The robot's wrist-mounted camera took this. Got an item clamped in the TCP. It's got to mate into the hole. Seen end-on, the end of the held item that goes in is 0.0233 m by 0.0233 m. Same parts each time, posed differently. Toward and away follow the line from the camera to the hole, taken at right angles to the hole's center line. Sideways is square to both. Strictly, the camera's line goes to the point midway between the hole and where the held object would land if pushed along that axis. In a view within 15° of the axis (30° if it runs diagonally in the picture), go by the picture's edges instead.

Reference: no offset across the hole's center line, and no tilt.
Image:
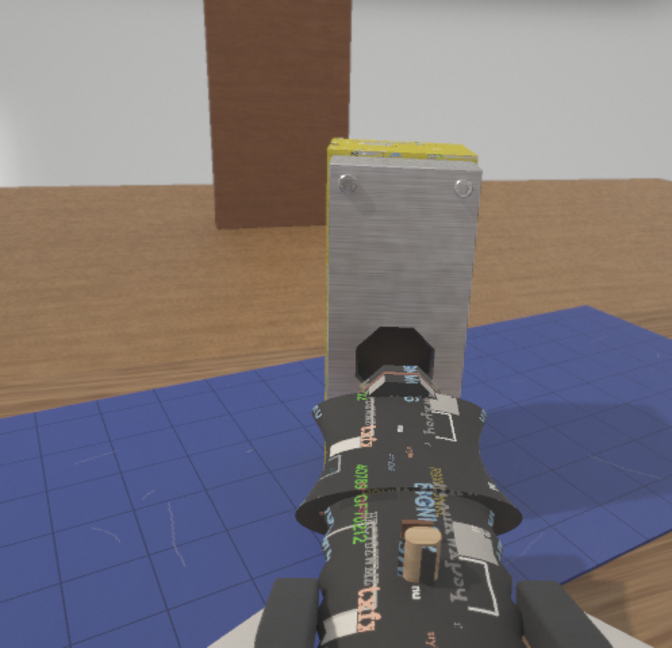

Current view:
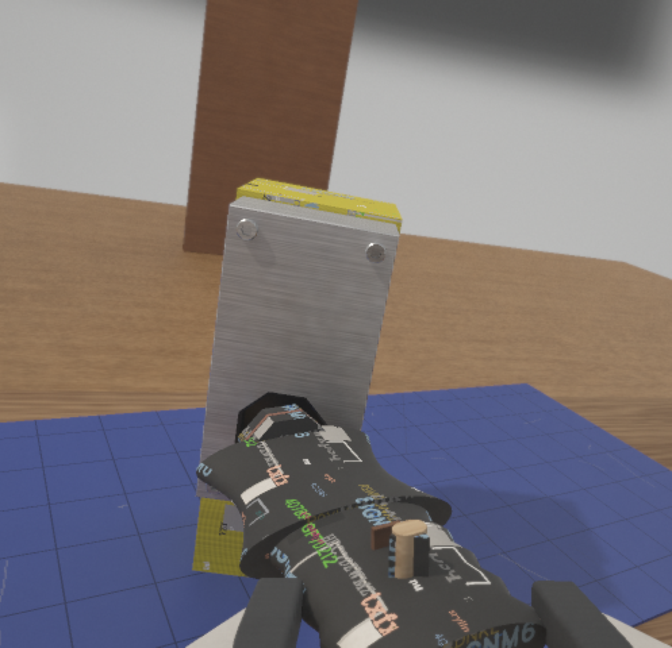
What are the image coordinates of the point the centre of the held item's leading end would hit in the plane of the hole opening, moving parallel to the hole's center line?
(280, 435)

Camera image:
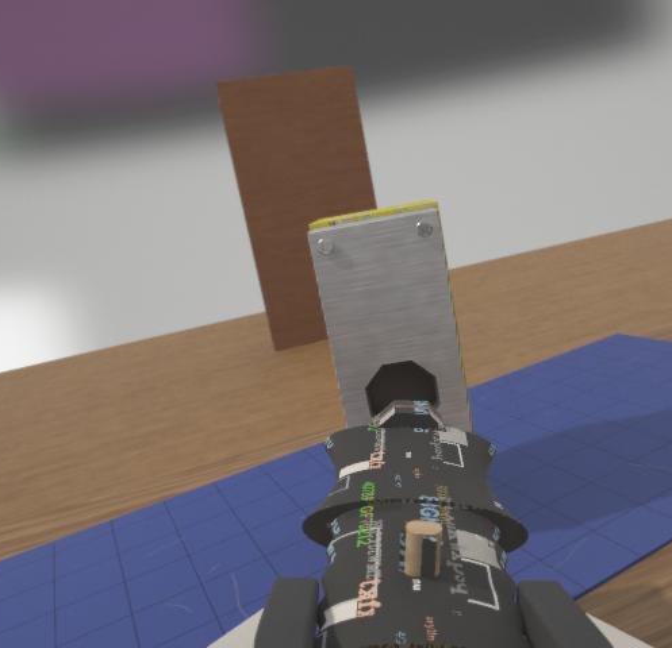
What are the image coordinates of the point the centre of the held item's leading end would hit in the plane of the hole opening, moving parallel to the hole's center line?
(406, 391)

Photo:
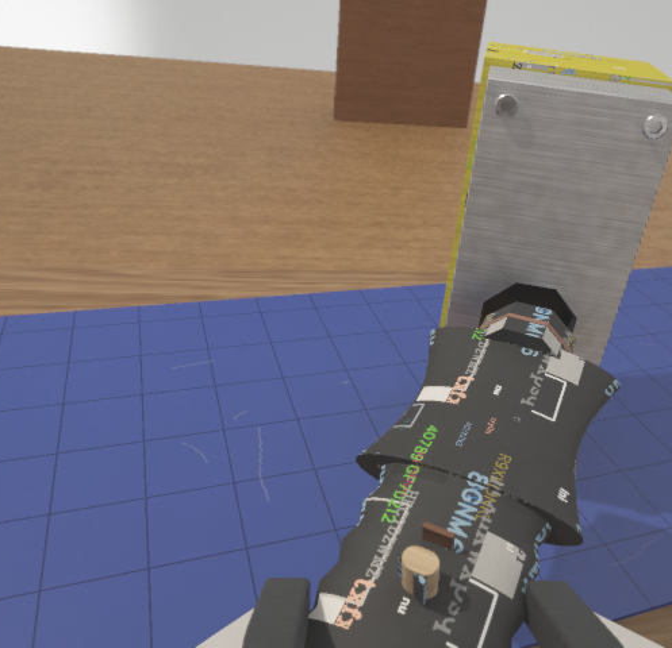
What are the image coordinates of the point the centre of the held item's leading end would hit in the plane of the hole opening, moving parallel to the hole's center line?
(527, 316)

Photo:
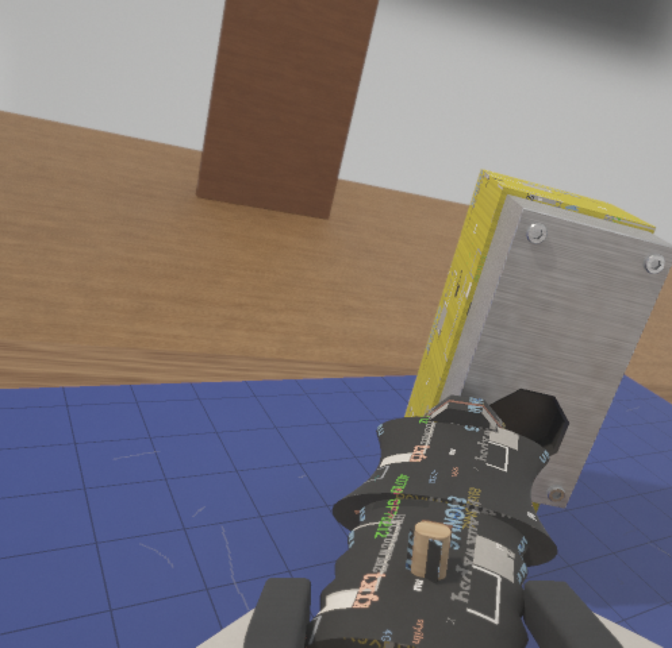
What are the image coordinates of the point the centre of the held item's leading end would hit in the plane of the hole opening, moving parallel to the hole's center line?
(461, 426)

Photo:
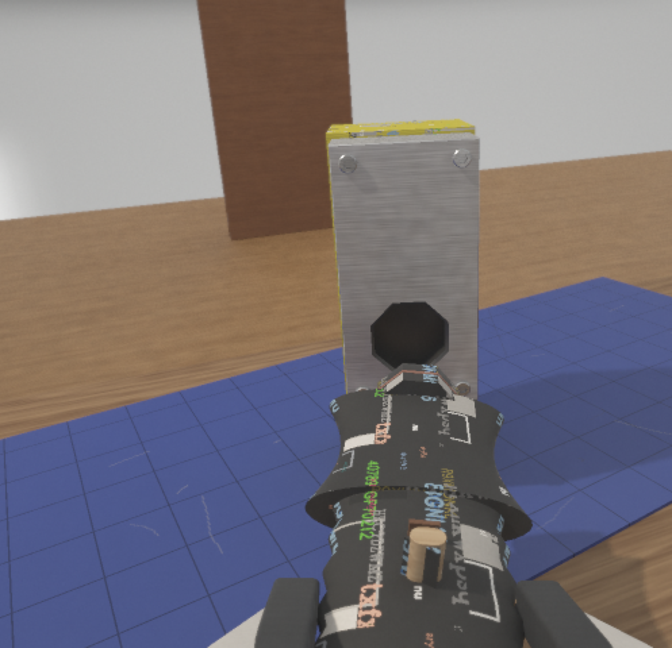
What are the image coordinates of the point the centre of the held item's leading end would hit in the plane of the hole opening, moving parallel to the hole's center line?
(409, 355)
